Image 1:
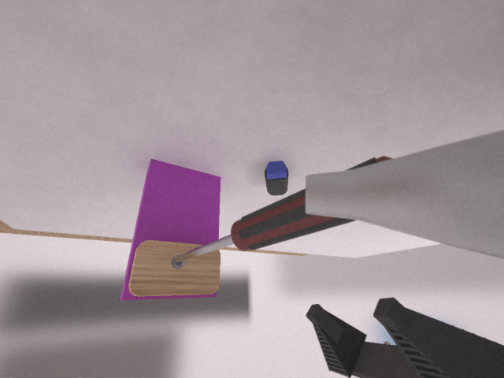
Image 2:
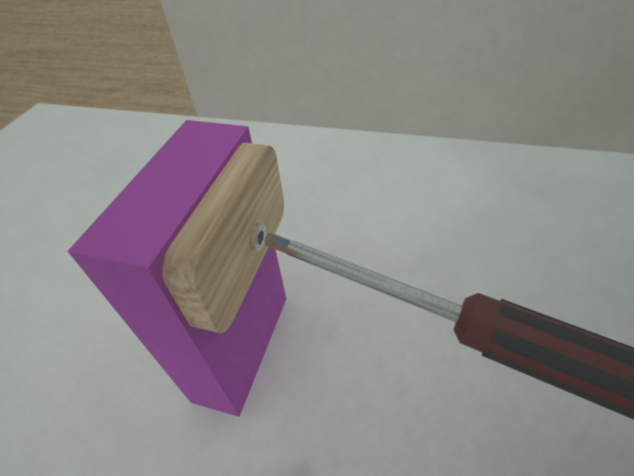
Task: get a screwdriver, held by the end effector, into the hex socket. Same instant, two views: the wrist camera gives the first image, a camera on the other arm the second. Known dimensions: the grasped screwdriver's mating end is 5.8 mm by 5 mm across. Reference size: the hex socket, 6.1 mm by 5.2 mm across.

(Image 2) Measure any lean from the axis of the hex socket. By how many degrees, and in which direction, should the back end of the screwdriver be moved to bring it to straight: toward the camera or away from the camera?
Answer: 6°, away from the camera
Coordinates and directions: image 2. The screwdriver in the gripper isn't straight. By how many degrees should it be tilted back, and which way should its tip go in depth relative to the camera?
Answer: 6°, tip toward the camera
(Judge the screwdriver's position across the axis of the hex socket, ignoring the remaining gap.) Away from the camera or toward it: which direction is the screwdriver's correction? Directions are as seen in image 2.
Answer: Toward the camera.
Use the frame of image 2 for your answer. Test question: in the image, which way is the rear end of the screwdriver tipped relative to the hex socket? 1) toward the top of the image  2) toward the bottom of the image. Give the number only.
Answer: 2
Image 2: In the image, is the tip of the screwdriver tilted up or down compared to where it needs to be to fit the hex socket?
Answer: up
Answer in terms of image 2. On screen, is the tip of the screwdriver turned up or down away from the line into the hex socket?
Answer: up
